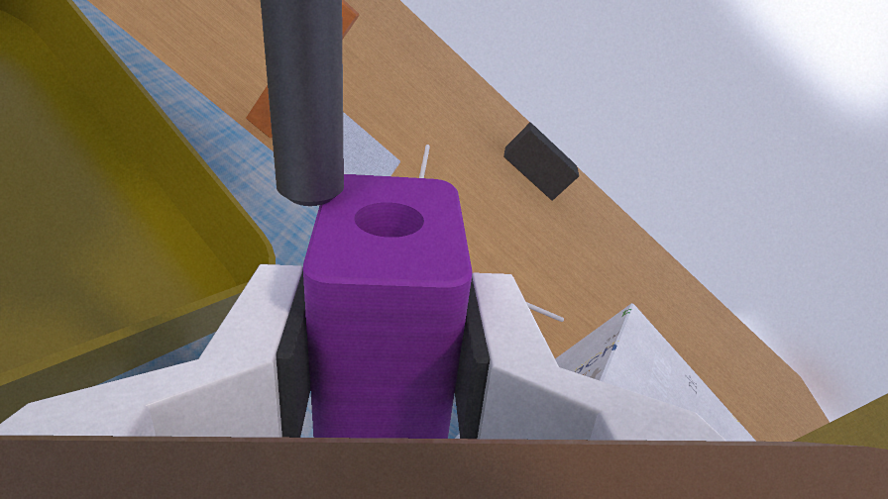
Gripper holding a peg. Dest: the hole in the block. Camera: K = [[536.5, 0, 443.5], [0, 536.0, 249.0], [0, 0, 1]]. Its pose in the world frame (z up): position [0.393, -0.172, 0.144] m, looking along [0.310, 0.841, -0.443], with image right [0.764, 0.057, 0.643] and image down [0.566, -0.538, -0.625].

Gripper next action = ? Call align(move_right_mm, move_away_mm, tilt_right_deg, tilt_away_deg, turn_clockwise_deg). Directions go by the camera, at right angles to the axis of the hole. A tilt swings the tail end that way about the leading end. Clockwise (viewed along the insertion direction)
align(11.7, -6.8, 0, 0, 0)

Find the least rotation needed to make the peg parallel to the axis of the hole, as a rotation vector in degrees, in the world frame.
[0, 0, 0]

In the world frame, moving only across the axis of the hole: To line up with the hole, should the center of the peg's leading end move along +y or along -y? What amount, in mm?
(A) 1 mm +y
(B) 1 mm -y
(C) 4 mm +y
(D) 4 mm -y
D

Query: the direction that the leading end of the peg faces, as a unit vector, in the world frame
[0.57, 0.00, -0.82]

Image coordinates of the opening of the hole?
[389, 218]

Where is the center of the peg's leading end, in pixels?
[311, 195]

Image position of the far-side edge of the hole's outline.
[387, 202]

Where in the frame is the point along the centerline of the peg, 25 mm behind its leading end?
[302, 24]

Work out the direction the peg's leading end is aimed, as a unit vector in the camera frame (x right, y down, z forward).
[-0.09, 0.84, 0.54]

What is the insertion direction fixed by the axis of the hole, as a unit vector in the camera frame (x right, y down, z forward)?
[-0.09, 0.84, 0.54]

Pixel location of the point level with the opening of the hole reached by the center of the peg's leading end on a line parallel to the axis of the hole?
[311, 196]

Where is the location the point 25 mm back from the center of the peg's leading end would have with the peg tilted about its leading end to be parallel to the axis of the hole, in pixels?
[302, 24]

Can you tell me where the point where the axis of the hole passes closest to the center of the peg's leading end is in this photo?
[389, 218]
